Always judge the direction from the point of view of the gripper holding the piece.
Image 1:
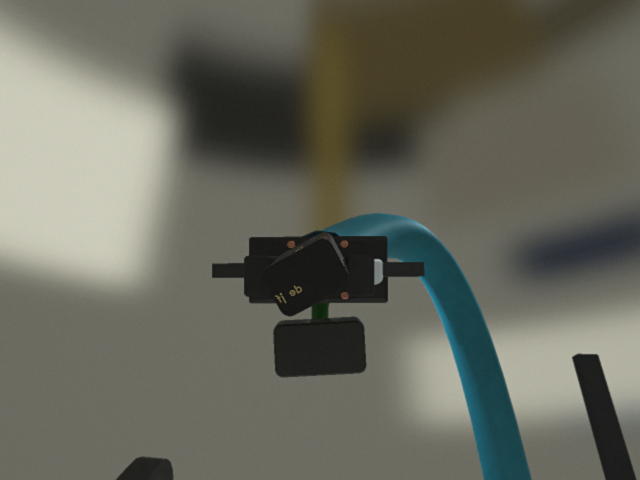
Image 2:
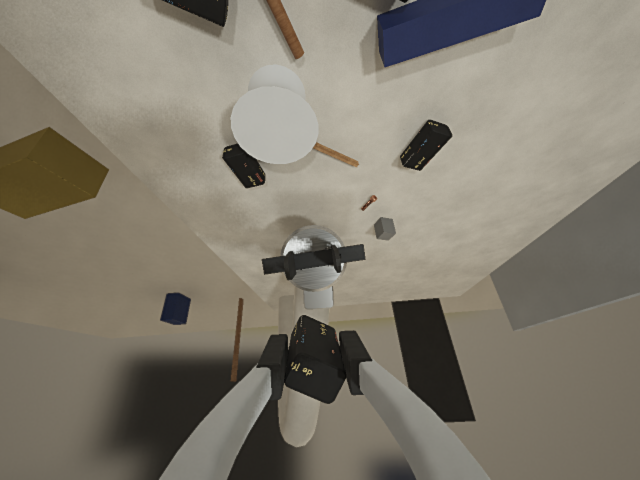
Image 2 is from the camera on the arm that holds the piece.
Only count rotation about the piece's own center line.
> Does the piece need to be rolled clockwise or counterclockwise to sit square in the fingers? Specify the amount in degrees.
counterclockwise, 28°
